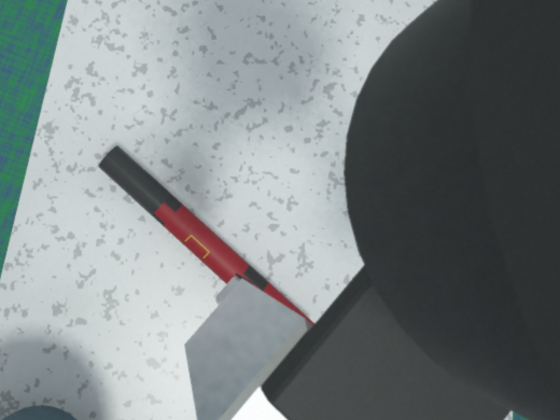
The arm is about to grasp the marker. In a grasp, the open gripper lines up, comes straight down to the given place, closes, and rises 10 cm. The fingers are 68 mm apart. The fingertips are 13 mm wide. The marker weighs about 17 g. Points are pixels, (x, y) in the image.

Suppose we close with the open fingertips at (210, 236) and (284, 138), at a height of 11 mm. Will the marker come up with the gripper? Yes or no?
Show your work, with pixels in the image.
Way in: a finger hits the marker at (208, 246).
Answer: No
